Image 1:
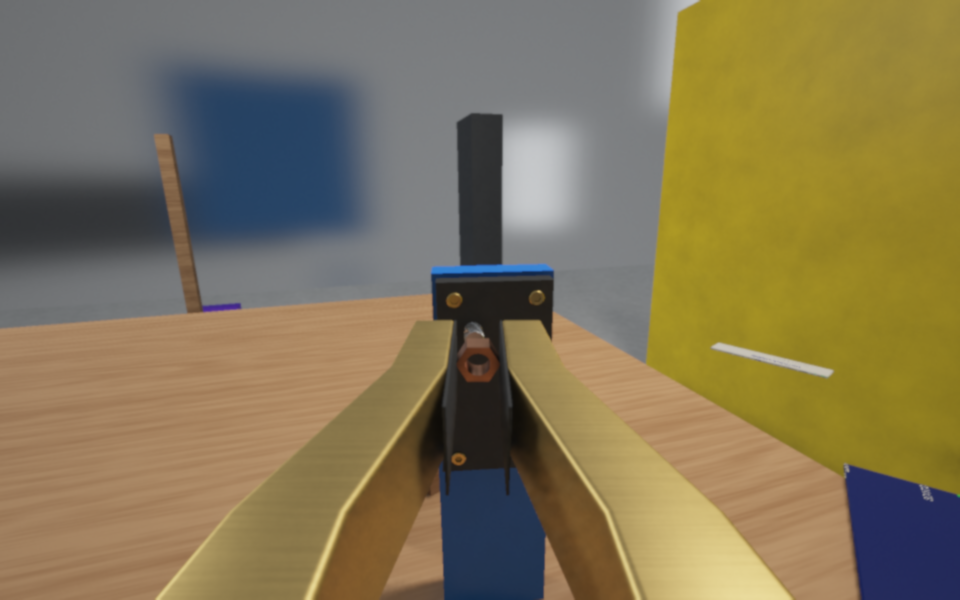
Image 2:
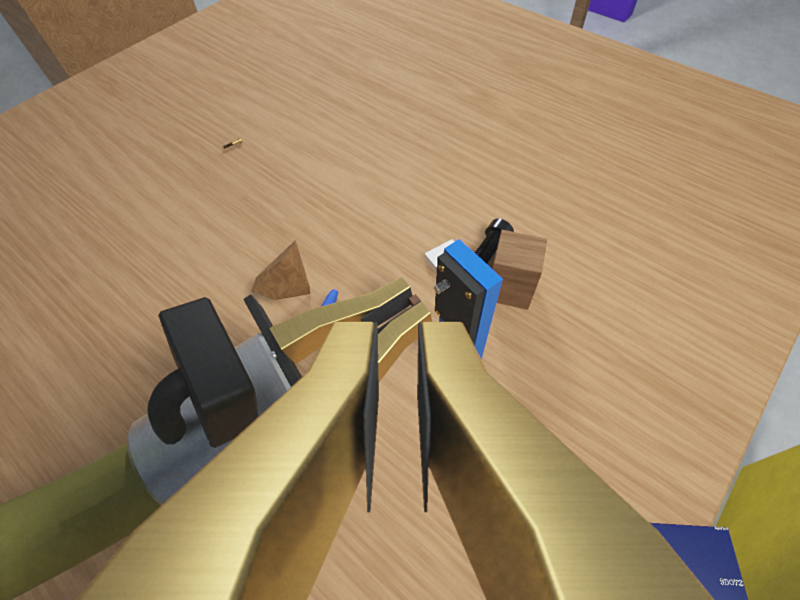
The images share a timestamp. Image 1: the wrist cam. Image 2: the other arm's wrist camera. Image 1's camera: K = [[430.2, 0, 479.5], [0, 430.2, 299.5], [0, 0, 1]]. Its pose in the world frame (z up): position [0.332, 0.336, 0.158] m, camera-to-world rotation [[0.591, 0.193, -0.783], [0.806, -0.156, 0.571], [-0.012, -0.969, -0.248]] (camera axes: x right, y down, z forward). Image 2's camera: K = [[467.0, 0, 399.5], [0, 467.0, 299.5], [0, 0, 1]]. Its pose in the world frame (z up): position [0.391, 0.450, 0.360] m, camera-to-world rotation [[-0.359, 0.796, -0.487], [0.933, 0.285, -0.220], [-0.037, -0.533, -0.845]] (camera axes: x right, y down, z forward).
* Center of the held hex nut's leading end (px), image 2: [419, 300]
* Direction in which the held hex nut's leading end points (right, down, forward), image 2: [0.83, -0.54, 0.15]
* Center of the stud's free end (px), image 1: [474, 340]

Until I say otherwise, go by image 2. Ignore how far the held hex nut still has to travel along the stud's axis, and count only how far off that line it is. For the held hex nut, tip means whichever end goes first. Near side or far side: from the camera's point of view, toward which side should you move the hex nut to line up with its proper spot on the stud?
Far side

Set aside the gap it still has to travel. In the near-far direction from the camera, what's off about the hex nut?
It's too near the camera.
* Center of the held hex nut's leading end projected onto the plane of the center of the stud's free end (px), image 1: [474, 337]

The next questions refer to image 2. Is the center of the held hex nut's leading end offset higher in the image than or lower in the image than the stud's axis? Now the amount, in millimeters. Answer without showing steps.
0 mm
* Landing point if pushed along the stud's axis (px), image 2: [436, 289]

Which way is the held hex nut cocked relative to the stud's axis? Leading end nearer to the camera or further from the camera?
Nearer

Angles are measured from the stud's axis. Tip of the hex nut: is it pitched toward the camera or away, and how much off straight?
Toward, 8.5°
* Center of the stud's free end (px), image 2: [436, 290]
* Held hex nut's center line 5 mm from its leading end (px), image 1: [478, 364]
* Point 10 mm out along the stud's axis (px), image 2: [423, 298]
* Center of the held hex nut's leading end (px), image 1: [478, 354]
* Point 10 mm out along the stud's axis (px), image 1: [477, 353]
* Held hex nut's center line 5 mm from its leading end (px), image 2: [412, 305]
